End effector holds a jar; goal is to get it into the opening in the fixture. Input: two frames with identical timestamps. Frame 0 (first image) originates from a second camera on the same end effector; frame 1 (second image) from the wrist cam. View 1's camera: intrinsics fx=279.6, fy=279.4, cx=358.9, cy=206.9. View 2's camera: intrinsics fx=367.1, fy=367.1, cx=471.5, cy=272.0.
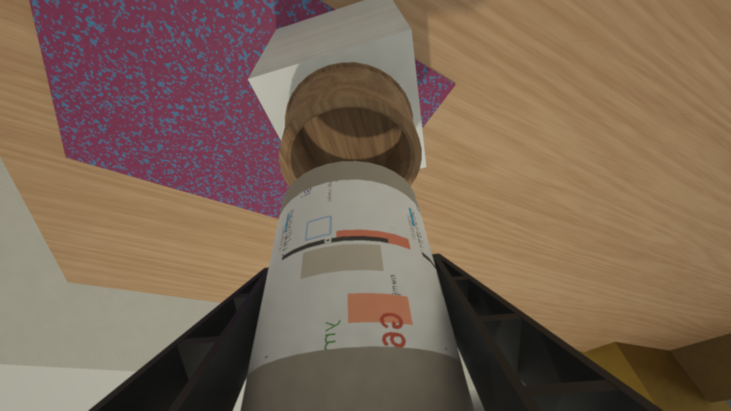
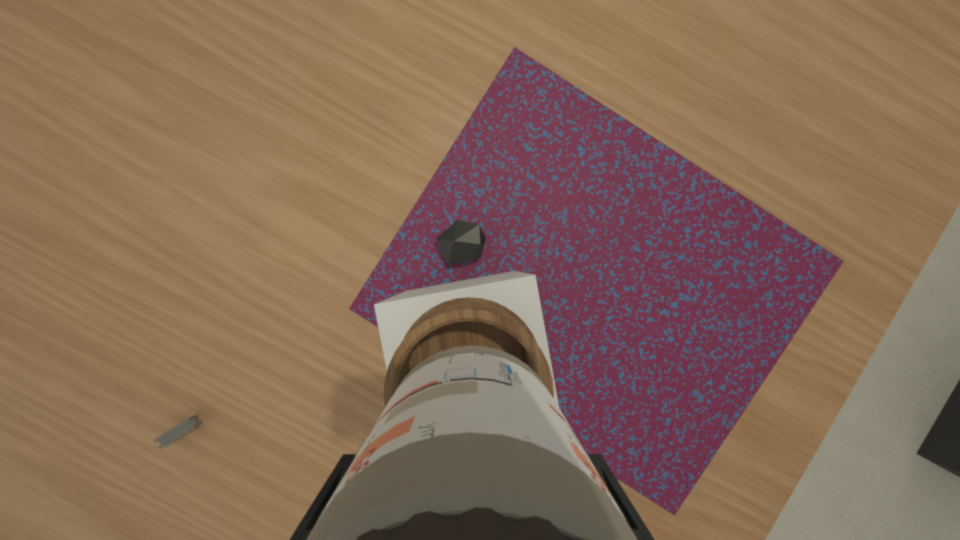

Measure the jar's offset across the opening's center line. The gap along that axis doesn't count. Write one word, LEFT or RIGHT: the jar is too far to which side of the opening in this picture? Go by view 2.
RIGHT
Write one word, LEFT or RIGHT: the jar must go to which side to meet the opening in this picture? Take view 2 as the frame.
LEFT
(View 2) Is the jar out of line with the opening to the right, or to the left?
right
